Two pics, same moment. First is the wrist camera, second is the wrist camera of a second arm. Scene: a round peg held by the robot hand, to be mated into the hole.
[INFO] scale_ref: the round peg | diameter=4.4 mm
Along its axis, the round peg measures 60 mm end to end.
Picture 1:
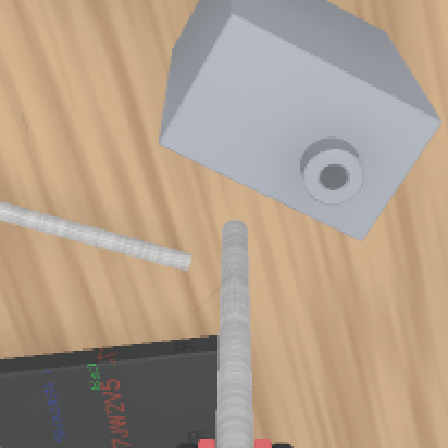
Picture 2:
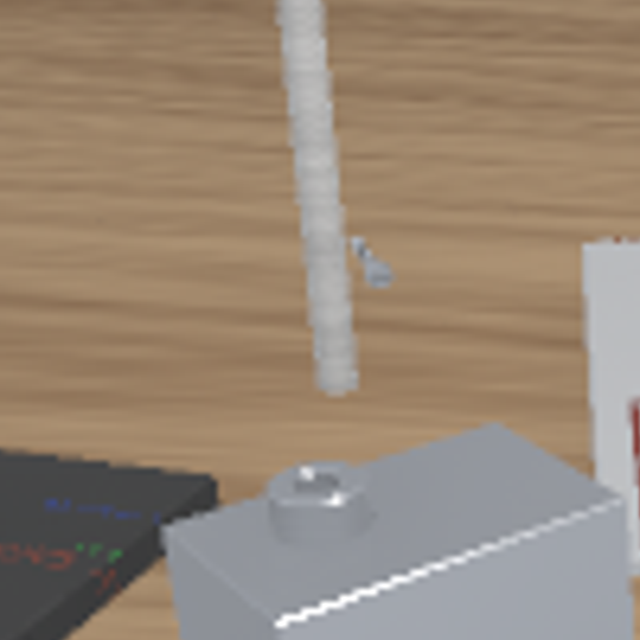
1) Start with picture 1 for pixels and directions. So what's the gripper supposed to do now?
Move the round peg 18.1 mm to the right and 5.6 mm toward the viewer. Then slide it straight in.
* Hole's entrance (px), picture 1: [334, 178]
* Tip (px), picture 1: [234, 231]
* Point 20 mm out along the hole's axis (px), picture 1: [351, 239]
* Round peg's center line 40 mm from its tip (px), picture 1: [234, 389]
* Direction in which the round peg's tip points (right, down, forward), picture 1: [0.00, -0.32, 0.95]
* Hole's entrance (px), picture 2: [316, 480]
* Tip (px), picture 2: [338, 385]
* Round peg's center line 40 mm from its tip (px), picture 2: [303, 41]
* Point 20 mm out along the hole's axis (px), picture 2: [294, 307]
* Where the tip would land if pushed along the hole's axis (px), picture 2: [341, 408]
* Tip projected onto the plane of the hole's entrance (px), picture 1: [234, 222]
